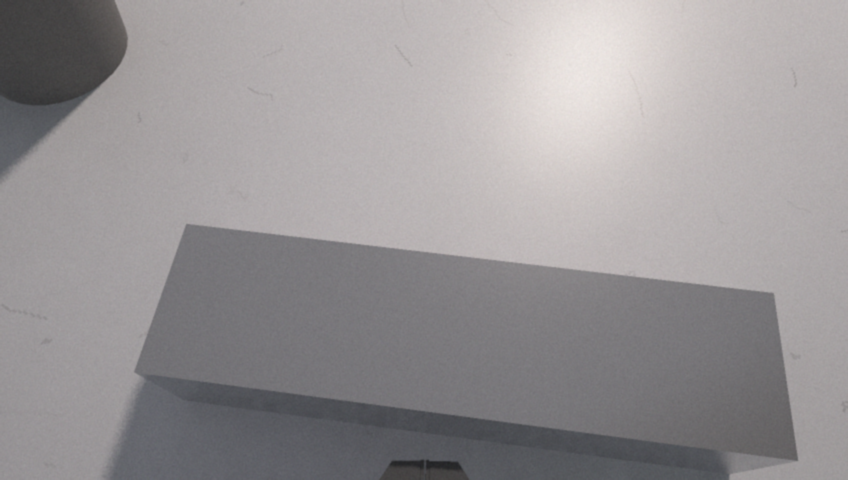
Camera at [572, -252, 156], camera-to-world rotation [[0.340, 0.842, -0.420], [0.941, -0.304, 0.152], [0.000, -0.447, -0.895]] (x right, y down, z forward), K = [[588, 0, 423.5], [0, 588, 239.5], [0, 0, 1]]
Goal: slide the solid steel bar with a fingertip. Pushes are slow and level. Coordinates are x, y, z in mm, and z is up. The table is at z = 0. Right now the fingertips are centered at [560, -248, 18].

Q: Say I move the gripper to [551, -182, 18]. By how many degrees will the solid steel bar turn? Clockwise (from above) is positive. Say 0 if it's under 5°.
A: -18

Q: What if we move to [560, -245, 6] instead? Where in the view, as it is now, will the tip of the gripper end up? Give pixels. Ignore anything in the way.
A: [437, 467]

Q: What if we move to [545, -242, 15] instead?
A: [426, 397]

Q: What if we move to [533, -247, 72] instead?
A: [370, 261]

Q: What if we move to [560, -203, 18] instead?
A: [605, 397]
